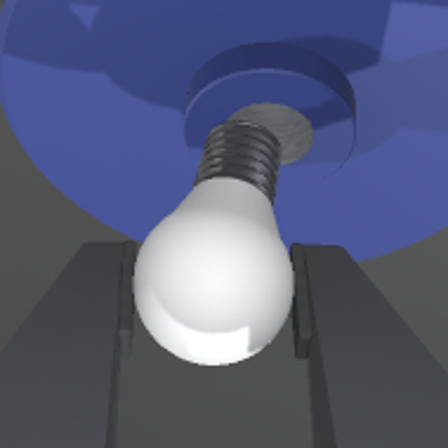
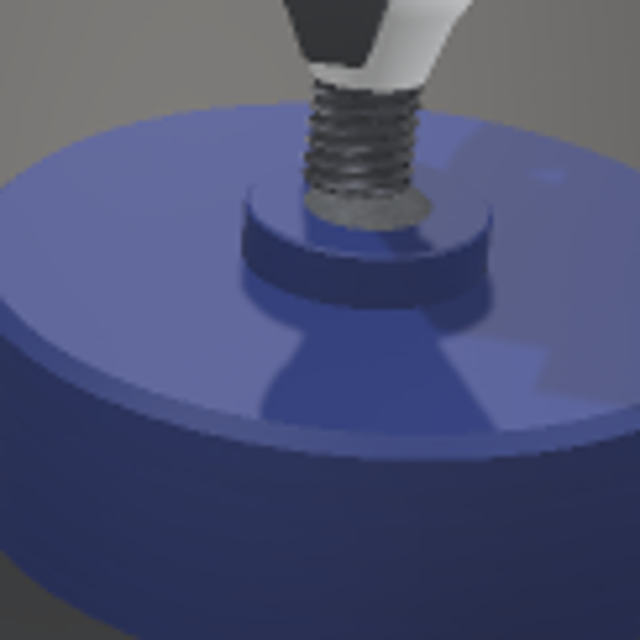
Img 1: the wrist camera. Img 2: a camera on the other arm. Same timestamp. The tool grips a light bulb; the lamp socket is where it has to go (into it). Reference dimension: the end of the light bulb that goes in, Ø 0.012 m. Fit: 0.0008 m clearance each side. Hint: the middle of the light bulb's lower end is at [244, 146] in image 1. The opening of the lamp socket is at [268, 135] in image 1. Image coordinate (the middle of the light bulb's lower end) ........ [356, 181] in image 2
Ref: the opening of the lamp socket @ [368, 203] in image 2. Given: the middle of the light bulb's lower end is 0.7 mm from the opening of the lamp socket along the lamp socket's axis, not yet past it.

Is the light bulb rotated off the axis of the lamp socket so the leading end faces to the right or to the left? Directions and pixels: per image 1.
Right
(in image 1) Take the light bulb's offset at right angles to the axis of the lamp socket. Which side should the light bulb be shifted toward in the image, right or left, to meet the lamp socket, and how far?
Right, 3.5 mm
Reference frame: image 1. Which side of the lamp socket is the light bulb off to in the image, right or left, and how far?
Left, 3.5 mm
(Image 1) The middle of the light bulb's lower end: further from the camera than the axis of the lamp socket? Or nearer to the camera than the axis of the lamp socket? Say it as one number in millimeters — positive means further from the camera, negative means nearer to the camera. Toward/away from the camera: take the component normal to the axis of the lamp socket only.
+2.0
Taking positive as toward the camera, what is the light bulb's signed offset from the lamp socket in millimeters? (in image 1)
-2.0 mm
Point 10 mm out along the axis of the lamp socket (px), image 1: [265, 185]
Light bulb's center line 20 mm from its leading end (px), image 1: [220, 250]
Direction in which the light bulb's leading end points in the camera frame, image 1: [0.21, -0.69, 0.69]
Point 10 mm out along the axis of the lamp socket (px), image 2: [376, 116]
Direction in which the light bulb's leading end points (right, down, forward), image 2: [-0.02, 0.92, 0.40]
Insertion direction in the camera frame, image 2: [0.02, 0.88, 0.48]
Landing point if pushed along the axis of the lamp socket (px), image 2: [355, 187]
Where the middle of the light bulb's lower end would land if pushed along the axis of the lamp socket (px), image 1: [244, 143]
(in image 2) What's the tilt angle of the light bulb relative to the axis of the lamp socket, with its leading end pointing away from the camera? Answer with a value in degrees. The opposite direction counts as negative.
-5.9
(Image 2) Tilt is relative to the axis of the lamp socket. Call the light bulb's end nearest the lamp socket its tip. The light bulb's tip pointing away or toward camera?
toward
